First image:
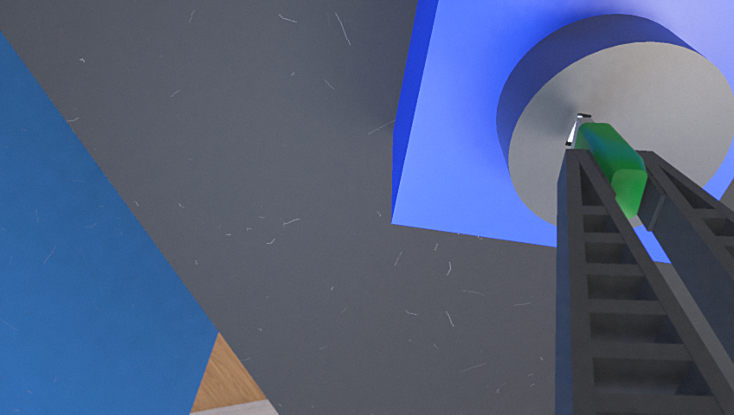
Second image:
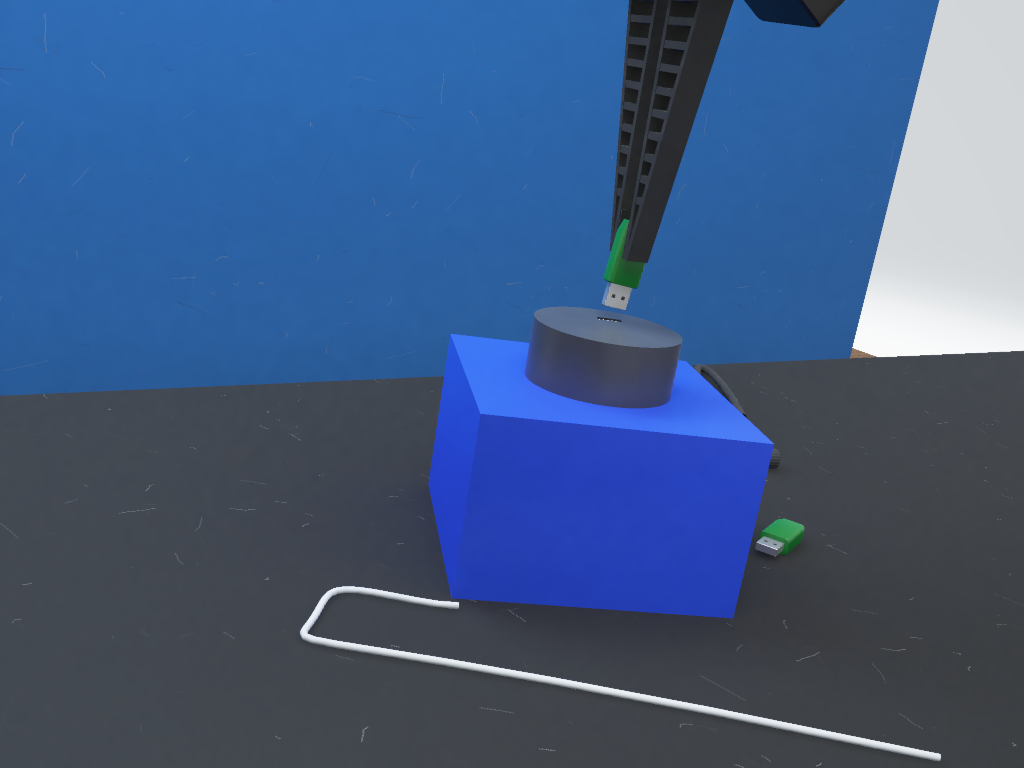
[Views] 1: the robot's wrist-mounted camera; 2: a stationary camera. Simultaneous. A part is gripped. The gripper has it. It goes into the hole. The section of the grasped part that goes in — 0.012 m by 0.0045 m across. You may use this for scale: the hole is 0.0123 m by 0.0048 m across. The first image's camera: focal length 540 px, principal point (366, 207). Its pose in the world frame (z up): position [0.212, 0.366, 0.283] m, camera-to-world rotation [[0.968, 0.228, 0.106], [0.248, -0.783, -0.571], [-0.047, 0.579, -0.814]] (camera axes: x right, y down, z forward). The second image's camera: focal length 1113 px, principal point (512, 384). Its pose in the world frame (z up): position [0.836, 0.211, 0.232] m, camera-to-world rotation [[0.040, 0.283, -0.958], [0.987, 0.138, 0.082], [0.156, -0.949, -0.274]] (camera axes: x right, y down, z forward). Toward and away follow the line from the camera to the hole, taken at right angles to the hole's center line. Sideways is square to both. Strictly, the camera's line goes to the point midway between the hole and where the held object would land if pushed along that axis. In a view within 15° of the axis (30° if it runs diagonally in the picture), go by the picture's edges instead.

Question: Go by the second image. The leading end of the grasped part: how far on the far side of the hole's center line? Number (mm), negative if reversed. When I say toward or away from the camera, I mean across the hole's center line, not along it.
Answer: 1.8
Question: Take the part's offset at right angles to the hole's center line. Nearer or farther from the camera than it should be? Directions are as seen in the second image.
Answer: farther
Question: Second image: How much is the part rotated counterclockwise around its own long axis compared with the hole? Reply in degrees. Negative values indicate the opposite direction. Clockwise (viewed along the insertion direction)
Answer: 8
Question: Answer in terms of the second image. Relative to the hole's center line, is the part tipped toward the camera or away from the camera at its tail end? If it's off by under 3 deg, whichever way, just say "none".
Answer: Away
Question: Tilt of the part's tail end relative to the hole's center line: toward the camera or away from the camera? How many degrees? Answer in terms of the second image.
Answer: Away, 5 deg
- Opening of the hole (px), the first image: (578, 130)
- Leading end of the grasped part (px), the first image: (580, 134)
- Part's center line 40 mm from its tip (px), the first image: (620, 188)
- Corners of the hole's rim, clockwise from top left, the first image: (577, 112), (592, 115), (578, 147), (564, 145)
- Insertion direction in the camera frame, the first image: [0.05, -0.58, 0.81]
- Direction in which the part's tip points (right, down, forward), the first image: [0.09, -0.47, 0.88]
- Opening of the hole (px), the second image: (609, 319)
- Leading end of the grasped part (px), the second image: (613, 307)
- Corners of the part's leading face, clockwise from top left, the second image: (601, 303), (622, 308), (625, 310), (604, 305)
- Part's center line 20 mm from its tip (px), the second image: (624, 268)
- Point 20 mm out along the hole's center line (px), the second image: (616, 280)
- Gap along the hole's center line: 6.2 mm
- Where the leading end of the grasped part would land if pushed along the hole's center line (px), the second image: (611, 319)
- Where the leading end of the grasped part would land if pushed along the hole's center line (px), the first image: (575, 126)
